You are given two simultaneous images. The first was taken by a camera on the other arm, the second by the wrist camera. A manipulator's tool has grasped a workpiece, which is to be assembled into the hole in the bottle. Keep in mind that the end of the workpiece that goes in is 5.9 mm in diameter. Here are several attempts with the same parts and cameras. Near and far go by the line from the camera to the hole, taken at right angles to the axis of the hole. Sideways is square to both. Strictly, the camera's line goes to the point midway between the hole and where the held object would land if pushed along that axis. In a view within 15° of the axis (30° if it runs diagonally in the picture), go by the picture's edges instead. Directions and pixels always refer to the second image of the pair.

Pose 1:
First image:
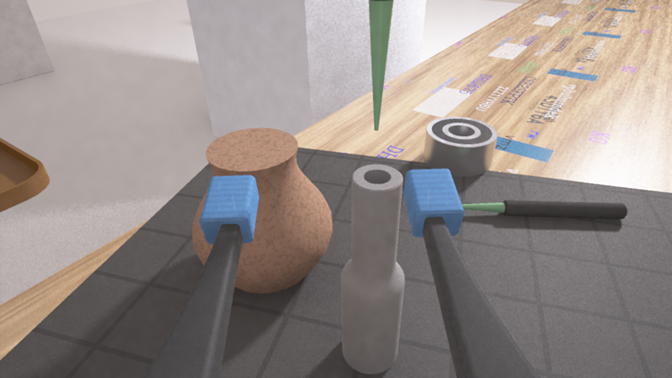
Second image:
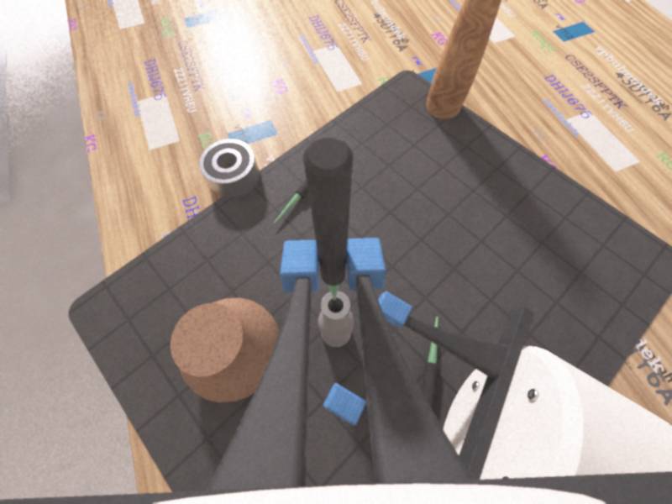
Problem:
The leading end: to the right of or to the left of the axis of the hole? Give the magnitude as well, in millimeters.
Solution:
Left, 0.5 mm

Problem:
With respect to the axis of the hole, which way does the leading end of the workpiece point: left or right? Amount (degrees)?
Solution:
Right, 0.2°

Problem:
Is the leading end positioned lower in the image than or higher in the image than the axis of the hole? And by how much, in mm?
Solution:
Lower, 0.6 mm

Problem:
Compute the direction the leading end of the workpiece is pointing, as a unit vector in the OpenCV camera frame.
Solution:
[0.01, 0.39, 0.92]

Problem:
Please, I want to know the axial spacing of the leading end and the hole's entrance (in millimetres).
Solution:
15.0 mm

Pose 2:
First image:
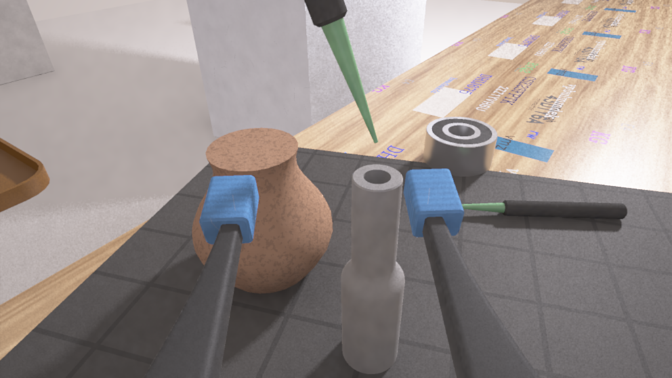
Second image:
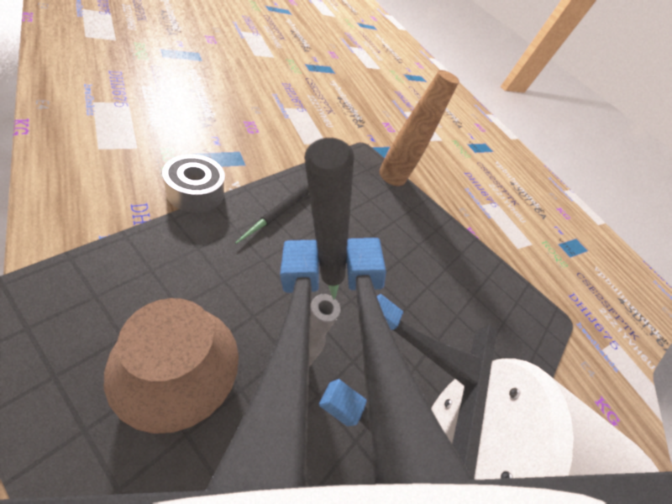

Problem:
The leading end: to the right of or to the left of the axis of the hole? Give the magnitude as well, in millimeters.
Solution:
Right, 0.9 mm

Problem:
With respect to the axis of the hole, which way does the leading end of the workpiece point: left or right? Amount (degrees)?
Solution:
Right, 8.3°

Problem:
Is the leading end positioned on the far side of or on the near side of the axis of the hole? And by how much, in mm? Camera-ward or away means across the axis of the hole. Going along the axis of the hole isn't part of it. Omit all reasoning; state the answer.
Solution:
Near side, 0.8 mm

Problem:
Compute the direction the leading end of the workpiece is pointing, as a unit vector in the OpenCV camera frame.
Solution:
[0.00, 0.39, 0.92]

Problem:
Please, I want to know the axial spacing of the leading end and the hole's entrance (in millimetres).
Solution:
11.8 mm

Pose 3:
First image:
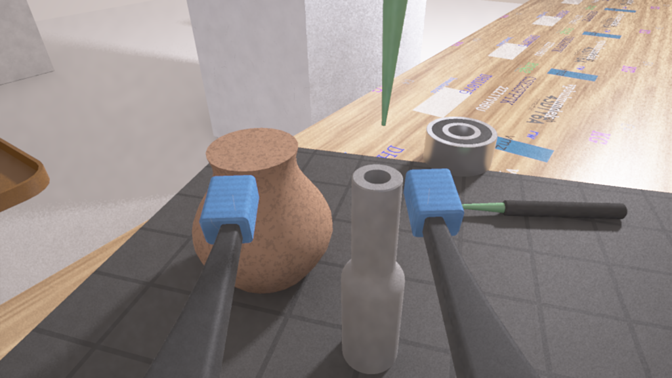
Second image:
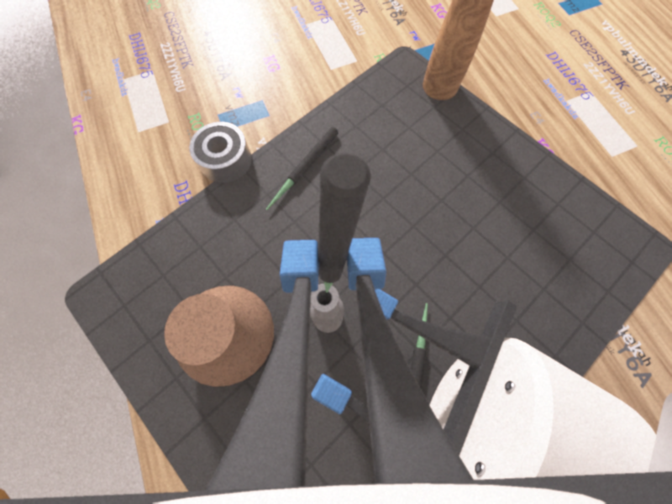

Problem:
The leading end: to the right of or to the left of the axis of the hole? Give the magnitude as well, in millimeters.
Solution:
Right, 1.7 mm

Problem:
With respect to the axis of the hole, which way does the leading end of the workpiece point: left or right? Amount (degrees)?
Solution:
Left, 3.3°

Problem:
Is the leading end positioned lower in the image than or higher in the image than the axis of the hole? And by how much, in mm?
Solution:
Higher, 0.1 mm

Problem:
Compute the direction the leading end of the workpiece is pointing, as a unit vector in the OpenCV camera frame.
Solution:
[-0.06, 0.32, 0.94]

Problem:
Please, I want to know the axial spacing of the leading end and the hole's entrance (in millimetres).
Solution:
17.1 mm

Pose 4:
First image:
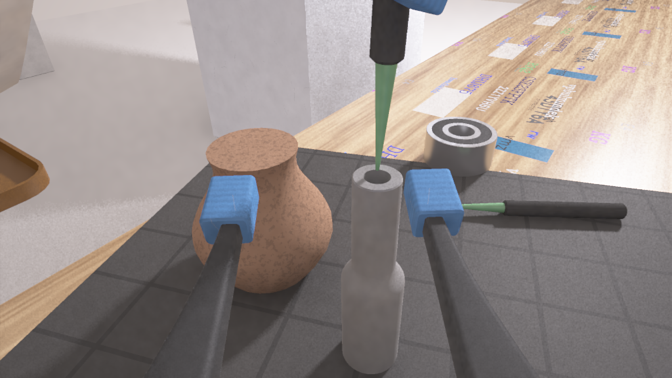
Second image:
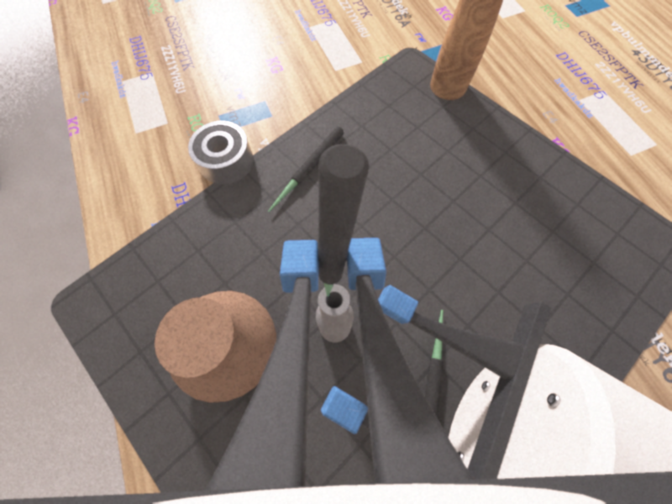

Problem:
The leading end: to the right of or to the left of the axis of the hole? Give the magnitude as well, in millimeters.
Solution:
Left, 3.1 mm

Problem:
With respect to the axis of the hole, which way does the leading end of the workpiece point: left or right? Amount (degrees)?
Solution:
Left, 3.2°

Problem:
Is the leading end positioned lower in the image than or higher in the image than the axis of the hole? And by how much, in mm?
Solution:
Higher, 2.2 mm

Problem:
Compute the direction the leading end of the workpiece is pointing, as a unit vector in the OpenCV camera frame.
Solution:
[-0.05, 0.36, 0.93]

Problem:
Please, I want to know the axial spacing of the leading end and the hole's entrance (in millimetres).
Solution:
0.2 mm

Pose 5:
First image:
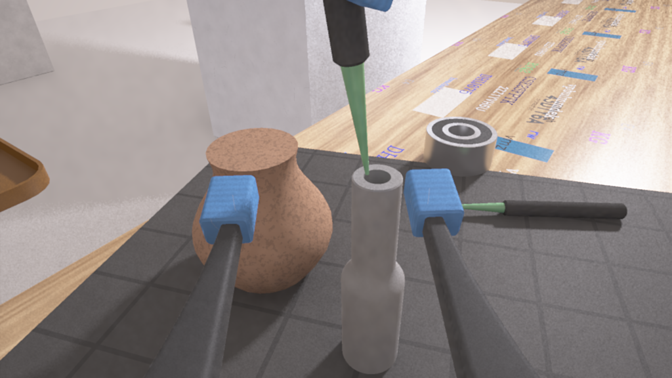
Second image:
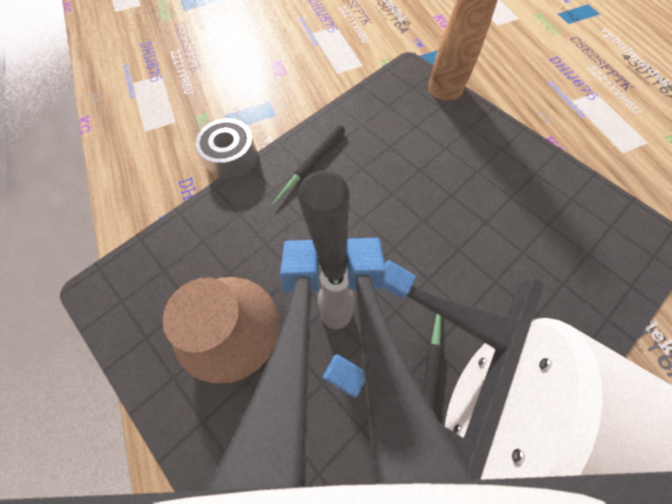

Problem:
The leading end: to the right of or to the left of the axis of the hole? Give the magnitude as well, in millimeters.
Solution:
Right, 0.2 mm

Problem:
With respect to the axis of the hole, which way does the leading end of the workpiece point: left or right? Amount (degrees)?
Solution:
Right, 1.2°

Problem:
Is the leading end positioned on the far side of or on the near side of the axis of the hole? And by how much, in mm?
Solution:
Near side, 3.8 mm

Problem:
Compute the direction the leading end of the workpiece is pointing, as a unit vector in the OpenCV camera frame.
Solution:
[0.02, 0.25, 0.97]

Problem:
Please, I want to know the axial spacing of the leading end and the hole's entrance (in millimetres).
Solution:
2.4 mm

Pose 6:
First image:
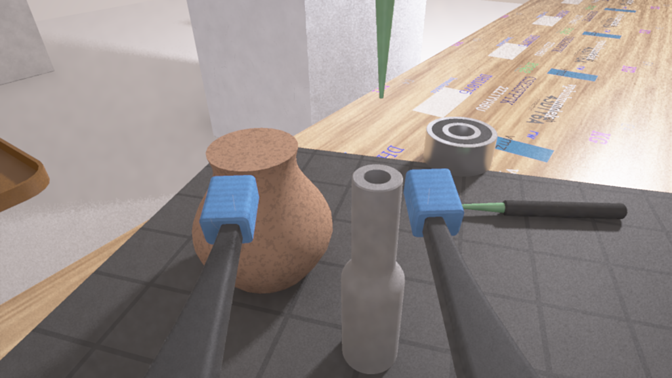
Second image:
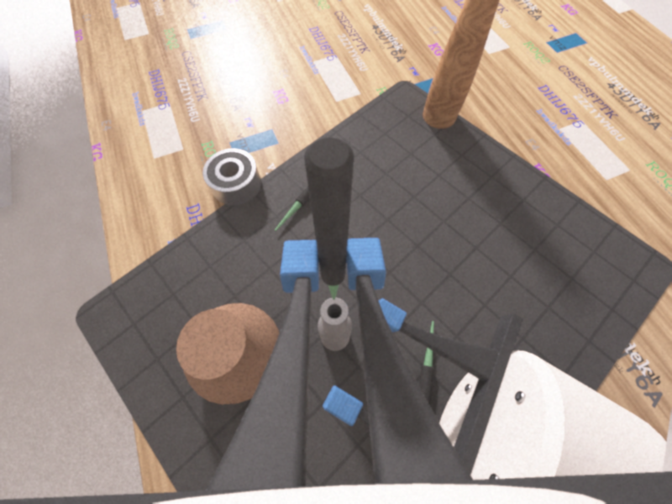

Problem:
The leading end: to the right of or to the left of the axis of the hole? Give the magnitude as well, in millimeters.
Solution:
Left, 0.1 mm

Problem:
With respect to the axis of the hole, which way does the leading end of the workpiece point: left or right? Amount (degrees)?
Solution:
0.0°

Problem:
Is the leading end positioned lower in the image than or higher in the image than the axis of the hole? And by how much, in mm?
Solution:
Higher, 0.3 mm

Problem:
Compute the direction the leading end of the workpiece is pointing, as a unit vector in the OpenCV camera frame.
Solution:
[0.00, 0.39, 0.92]

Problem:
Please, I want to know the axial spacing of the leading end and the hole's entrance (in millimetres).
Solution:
24.1 mm
